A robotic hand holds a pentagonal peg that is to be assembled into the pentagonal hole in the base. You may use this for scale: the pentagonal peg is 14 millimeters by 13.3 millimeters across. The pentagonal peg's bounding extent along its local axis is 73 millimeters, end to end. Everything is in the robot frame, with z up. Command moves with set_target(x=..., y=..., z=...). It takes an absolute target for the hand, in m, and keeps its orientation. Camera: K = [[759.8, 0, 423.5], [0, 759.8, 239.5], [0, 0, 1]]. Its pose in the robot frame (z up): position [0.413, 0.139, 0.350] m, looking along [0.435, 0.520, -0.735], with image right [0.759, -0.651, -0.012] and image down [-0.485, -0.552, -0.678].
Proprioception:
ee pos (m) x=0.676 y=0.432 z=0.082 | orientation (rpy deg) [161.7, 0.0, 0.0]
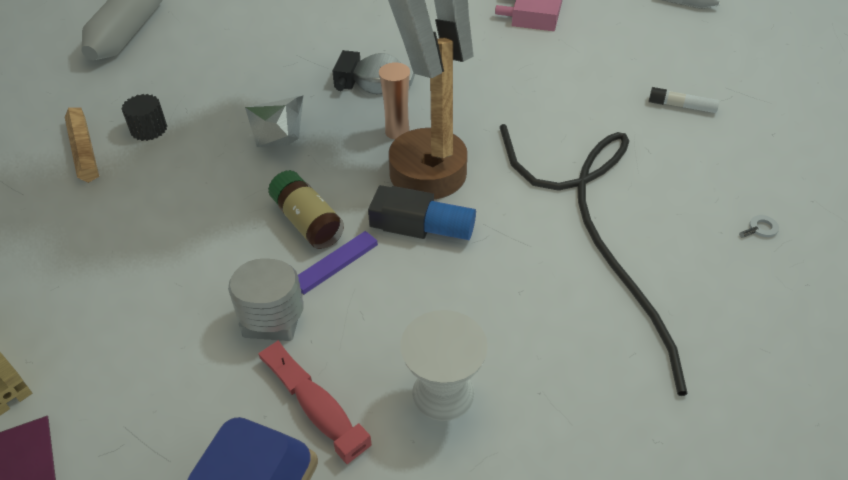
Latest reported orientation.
[161.7, 0.0, 0.0]
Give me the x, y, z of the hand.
x=0.676 y=0.432 z=0.082
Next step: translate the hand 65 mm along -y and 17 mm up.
set_target(x=0.676, y=0.367, z=0.099)
